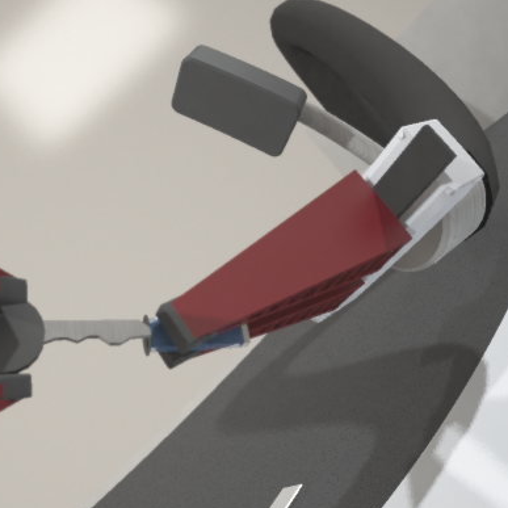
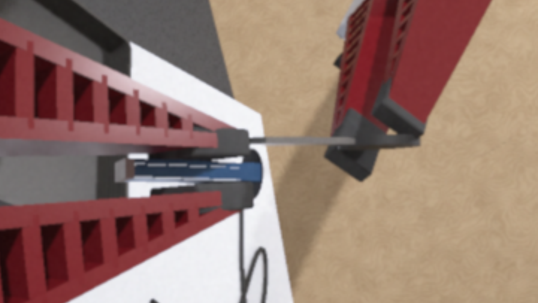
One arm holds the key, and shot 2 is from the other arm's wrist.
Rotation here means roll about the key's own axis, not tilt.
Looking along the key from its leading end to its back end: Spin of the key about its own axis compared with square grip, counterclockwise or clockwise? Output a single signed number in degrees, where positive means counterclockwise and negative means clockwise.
-24.5
